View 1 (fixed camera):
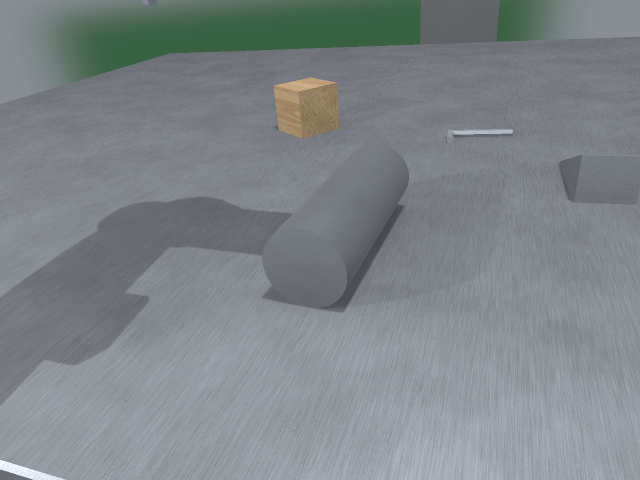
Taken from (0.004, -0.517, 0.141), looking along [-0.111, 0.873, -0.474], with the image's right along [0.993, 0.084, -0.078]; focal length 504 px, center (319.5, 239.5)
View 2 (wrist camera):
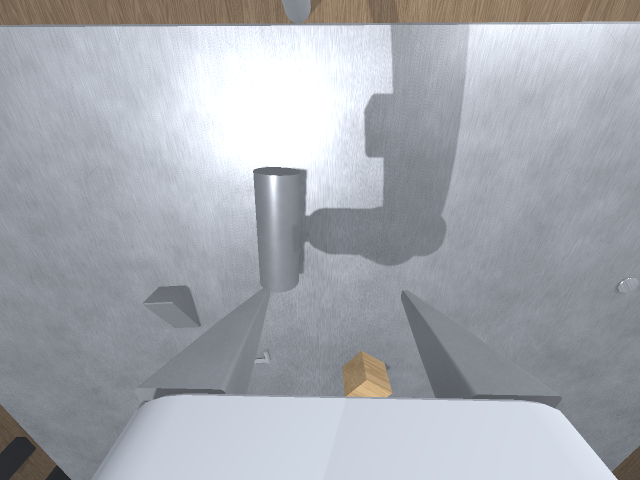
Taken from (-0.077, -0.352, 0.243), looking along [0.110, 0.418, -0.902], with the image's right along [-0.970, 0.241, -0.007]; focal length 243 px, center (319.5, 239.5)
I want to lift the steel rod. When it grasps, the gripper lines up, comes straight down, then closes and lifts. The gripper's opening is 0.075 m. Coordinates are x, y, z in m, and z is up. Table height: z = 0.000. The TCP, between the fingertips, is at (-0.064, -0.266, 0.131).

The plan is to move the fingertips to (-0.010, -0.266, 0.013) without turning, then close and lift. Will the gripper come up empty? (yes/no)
no

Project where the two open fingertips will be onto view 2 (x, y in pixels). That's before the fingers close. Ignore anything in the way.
(242, 230) and (314, 231)

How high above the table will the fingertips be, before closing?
0.013 m

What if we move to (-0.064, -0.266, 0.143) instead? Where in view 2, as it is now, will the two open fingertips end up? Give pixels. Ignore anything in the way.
(265, 305) and (408, 308)

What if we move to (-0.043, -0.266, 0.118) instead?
(242, 284) and (362, 287)
